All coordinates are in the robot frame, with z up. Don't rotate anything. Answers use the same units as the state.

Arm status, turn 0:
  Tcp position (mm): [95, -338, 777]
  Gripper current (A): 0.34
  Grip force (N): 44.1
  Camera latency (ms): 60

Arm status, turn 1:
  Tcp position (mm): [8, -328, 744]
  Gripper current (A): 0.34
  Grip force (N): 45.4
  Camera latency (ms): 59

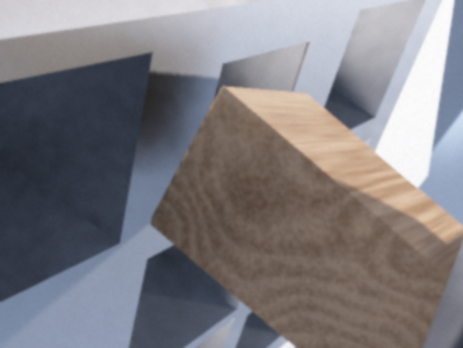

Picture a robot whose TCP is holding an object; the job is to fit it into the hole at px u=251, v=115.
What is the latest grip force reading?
45.4 N
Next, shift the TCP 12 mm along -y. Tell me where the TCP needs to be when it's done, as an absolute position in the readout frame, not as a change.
[8, -340, 744]
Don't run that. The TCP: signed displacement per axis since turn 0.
[-87, 10, -33]
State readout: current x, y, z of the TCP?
[8, -328, 744]
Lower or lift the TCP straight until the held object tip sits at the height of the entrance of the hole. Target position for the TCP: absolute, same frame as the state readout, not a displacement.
[8, -328, 732]
